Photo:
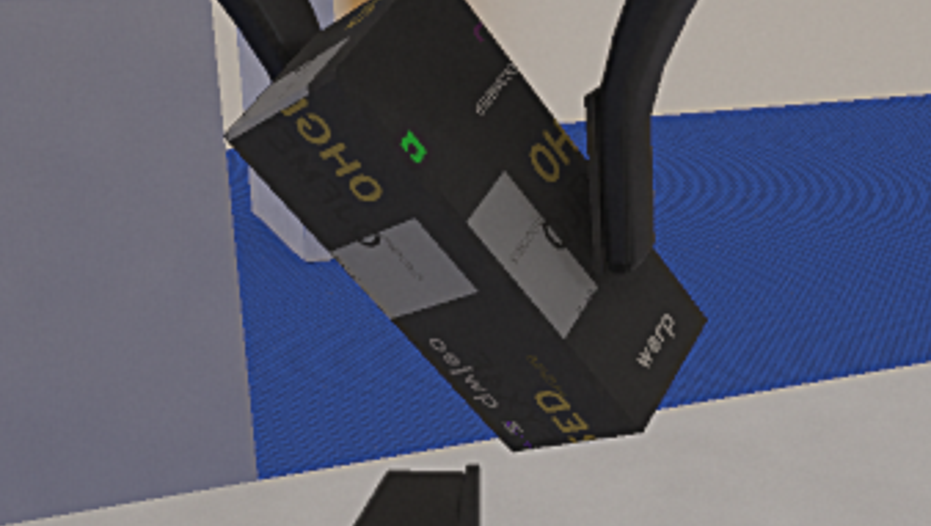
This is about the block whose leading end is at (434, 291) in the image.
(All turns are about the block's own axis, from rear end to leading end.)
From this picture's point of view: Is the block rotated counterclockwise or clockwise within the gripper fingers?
counterclockwise
